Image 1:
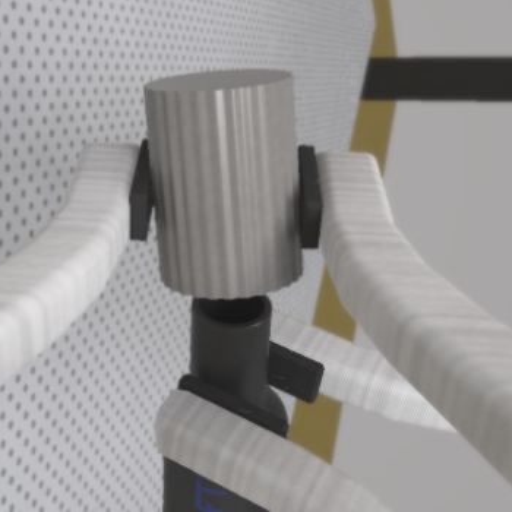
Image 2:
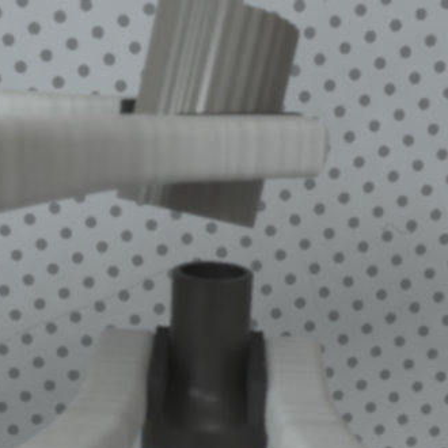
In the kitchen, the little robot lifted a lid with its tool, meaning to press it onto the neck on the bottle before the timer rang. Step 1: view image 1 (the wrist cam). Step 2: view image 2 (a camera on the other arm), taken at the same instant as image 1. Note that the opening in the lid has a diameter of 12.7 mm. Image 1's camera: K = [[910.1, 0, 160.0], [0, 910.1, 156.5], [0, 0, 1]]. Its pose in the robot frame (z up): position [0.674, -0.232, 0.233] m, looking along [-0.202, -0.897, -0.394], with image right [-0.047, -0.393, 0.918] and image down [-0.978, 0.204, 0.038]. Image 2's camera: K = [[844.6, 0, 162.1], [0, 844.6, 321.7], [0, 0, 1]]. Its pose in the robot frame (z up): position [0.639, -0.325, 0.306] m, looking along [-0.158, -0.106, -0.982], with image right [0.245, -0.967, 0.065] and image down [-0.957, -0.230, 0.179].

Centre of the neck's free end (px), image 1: [231, 303]
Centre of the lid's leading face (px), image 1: [231, 272]
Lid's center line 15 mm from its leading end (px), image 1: [223, 157]
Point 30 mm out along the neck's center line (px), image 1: [241, 98]
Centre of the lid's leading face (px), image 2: [184, 213]
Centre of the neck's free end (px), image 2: [212, 270]
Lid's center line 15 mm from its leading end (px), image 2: [211, 96]
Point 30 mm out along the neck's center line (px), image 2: [225, 32]
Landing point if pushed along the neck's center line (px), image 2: [182, 272]
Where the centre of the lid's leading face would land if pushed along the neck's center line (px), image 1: [229, 322]
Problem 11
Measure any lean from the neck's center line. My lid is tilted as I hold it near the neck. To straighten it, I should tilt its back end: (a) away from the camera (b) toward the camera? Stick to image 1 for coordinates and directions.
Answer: b
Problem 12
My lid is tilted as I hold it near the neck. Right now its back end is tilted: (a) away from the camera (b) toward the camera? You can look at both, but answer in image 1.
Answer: a
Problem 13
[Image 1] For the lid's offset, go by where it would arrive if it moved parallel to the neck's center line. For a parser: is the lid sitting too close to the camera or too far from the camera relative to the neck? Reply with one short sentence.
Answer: It is too close to the camera.
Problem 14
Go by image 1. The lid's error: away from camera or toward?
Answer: Toward the camera.
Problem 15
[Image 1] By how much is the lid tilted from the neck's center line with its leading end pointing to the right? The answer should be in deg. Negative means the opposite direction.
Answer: 6.6
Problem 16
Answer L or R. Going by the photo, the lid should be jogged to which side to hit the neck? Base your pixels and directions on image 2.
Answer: R
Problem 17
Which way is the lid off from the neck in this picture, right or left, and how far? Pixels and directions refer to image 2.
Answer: Left, 4.0 mm
